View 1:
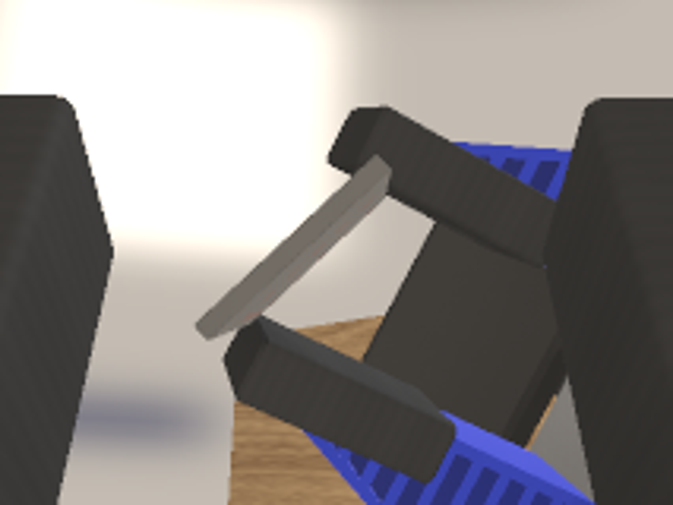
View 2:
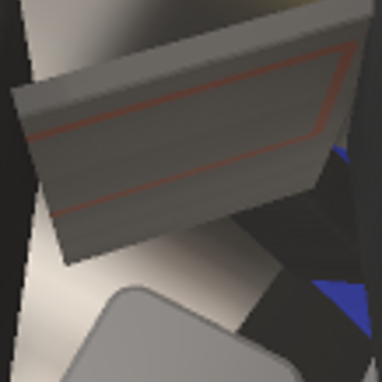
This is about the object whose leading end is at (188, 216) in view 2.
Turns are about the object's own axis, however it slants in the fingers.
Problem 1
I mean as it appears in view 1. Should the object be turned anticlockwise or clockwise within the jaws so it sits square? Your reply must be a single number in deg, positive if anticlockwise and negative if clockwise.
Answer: 20

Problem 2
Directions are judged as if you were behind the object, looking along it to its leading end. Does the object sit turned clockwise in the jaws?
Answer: no

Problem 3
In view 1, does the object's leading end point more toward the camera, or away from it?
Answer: toward

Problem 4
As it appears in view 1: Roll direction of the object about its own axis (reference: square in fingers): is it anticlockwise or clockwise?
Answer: clockwise

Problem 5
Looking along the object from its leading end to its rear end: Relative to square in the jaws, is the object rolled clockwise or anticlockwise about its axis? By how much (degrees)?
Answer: 20° clockwise
